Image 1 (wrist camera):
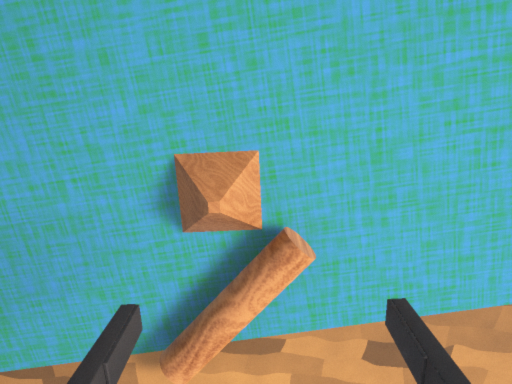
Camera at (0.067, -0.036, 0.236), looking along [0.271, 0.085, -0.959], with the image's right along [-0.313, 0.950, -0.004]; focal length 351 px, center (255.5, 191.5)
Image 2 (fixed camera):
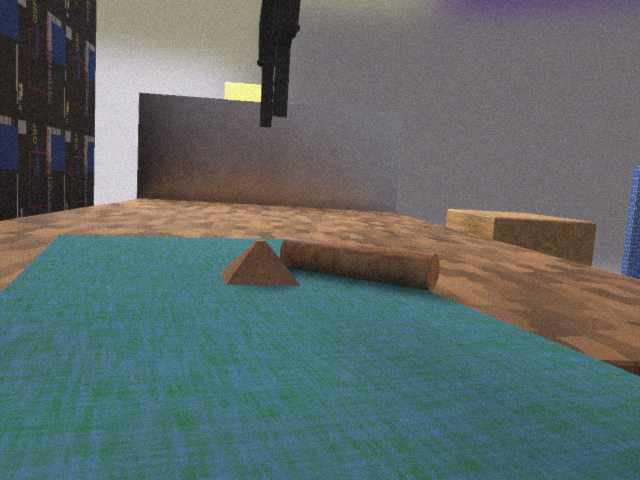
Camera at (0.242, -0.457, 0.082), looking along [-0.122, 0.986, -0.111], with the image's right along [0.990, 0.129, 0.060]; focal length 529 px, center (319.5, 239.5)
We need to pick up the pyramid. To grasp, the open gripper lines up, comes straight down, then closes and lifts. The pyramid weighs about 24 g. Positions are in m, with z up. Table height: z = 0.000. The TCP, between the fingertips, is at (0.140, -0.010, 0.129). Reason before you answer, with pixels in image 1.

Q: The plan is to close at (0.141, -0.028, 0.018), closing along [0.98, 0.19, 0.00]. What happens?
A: Open fingertips: (226, 262) and (240, 137)
Their height above the table: 0.018 m
Way in: clear.
The fingers overlap it by 0.011 m from their tips.
They meet a corner or a slope.
That's too steep for friction to hold.
Answer: It slips out of the fingers as they lift.
